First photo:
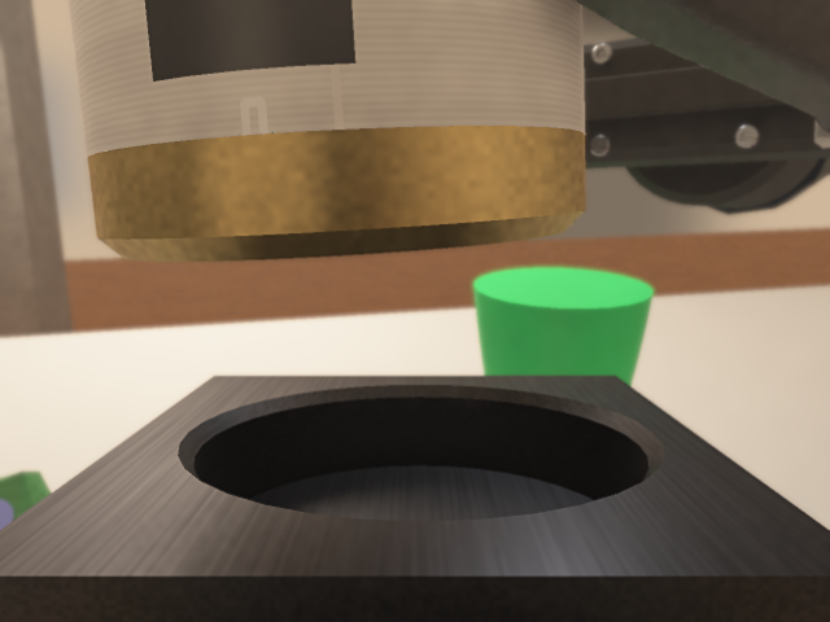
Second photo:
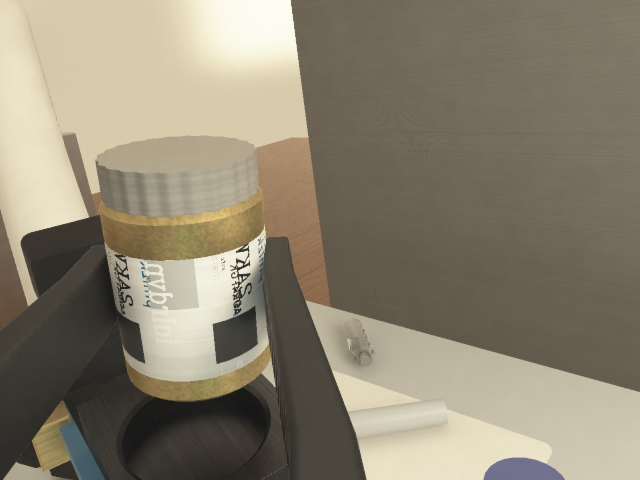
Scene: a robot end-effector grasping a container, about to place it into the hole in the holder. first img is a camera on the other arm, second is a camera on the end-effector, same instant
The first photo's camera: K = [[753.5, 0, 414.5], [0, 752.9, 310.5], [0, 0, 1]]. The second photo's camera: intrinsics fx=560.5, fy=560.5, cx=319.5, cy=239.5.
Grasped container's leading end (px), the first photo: (348, 240)
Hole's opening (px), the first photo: (420, 431)
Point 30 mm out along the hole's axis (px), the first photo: (420, 164)
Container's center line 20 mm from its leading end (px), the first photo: (335, 41)
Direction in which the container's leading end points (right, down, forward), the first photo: [0.05, 0.99, 0.15]
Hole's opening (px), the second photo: (195, 425)
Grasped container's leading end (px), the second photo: (201, 360)
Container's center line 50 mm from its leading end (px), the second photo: (186, 224)
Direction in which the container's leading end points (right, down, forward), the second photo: [0.01, 0.92, 0.38]
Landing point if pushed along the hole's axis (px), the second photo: (209, 408)
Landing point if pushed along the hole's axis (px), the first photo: (350, 443)
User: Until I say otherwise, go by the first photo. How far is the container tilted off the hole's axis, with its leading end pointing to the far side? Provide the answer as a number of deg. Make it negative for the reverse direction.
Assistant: 2.4
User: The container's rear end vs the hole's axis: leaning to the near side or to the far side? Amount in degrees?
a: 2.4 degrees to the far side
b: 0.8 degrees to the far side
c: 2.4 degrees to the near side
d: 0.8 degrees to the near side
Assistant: c
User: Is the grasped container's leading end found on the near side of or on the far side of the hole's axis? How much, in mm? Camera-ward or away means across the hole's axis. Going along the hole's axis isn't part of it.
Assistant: Near side, 4.5 mm
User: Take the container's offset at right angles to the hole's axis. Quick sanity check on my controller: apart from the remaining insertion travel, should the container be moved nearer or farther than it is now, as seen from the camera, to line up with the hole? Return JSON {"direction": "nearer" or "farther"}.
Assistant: {"direction": "farther"}
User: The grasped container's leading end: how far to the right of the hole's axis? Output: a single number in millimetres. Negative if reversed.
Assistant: -7.8
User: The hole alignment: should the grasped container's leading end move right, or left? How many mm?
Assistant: Right, 7.8 mm
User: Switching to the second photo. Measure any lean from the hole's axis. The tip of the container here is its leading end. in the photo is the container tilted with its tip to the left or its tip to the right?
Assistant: left
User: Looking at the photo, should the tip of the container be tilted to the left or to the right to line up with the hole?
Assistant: To the right.
